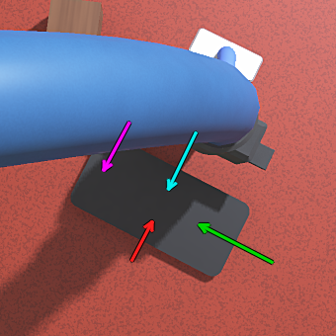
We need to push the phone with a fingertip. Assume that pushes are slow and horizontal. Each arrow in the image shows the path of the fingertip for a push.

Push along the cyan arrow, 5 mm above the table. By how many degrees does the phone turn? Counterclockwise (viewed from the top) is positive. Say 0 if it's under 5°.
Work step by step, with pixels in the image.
The push goes from [195, 132] to [168, 188].
In the image, it goes mostly down.
The center of mass is at [159, 204].
The push's line passes through the center of mass.
Pushing down, through the center of mass, slides it with almost no turn.
Answer: 0
